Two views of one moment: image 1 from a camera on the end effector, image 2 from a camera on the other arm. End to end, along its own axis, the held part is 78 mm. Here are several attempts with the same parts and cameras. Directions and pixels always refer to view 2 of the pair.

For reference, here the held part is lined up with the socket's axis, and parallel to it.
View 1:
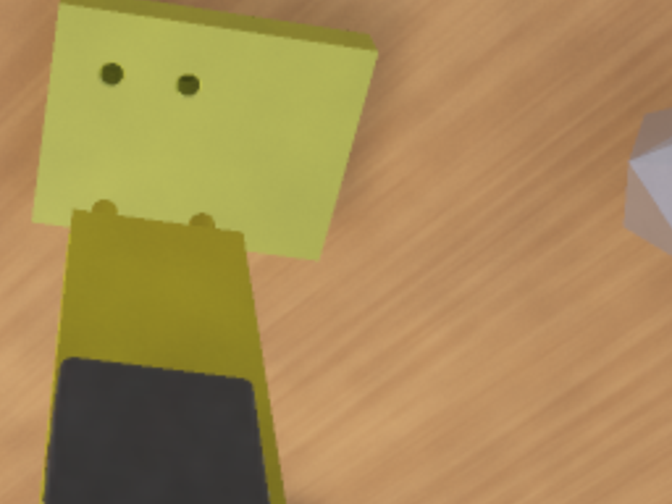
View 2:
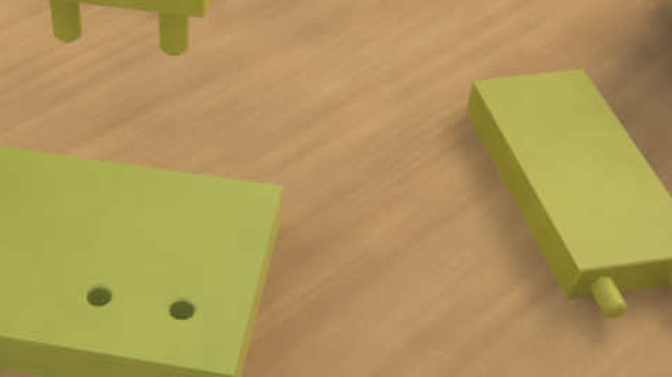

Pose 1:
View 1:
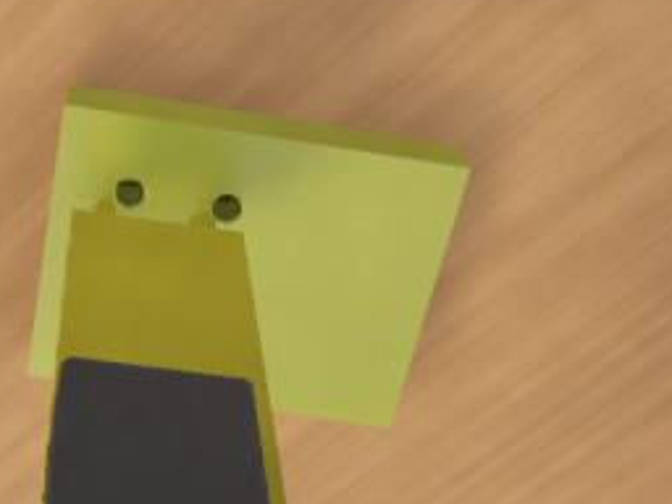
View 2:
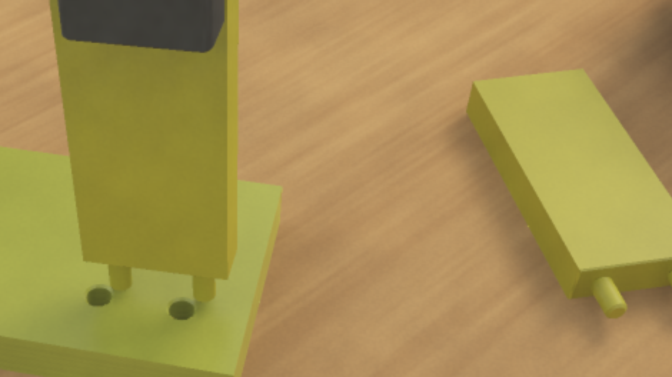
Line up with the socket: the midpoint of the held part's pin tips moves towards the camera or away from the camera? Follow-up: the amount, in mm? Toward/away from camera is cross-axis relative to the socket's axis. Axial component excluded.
towards, 2 mm
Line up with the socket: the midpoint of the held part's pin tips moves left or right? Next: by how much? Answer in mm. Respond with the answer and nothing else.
left, 5 mm
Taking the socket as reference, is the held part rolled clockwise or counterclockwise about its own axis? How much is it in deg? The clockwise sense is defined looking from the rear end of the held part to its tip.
0°
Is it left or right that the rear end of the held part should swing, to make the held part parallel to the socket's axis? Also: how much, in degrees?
right, 1°
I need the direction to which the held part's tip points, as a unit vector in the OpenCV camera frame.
[0.03, 0.70, 0.72]

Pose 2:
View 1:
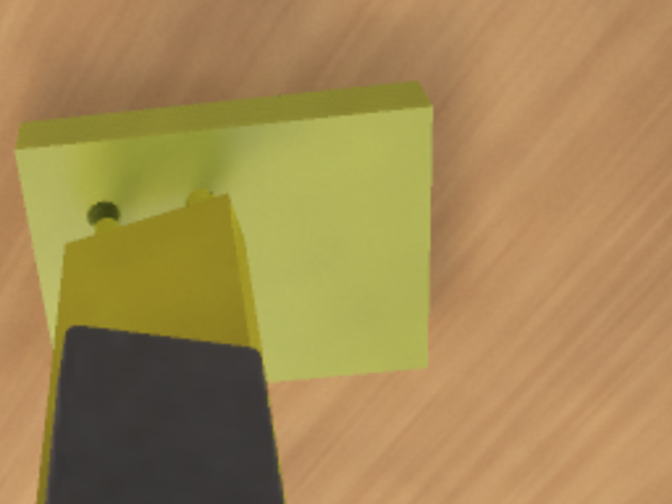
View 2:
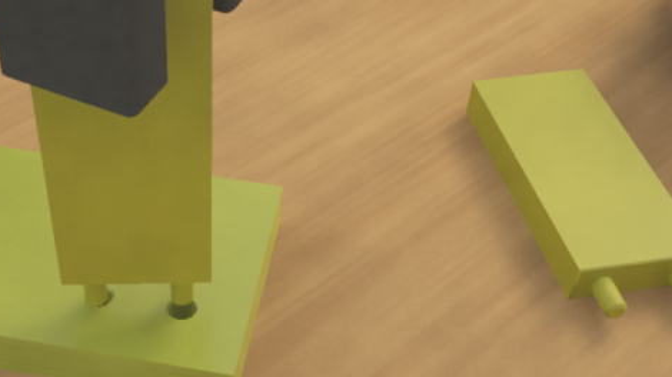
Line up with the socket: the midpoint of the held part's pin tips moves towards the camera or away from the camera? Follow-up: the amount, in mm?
0 mm
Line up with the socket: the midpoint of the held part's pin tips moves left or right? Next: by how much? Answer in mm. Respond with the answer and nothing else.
0 mm
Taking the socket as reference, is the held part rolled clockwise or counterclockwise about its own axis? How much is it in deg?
counterclockwise, 13°
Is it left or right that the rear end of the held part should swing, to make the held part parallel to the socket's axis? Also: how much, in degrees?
0°
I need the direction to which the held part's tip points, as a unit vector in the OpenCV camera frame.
[0.01, 0.63, 0.77]

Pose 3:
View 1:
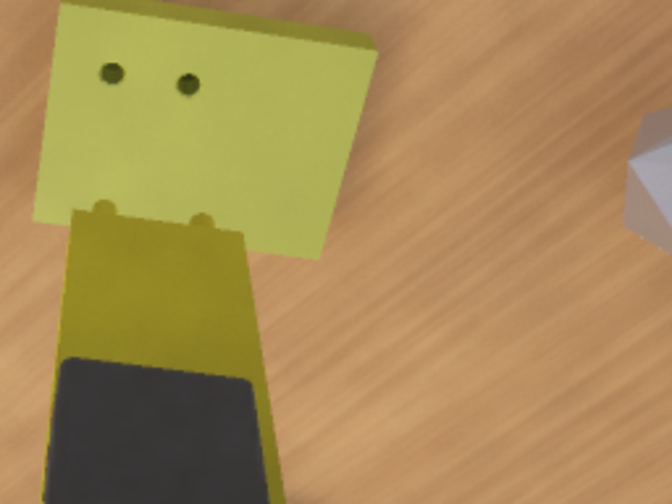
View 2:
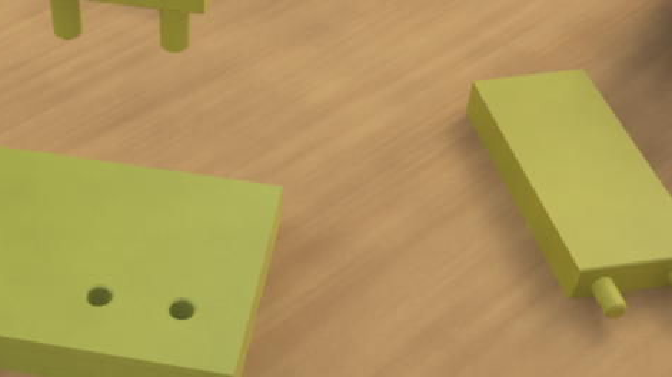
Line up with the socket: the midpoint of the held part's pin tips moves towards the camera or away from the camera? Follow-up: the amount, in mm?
0 mm
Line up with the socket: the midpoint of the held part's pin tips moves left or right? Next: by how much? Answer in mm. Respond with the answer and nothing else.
0 mm
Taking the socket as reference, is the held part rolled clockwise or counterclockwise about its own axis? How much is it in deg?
0°
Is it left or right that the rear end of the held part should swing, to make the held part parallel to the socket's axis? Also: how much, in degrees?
0°
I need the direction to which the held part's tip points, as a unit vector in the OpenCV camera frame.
[0.01, 0.63, 0.77]
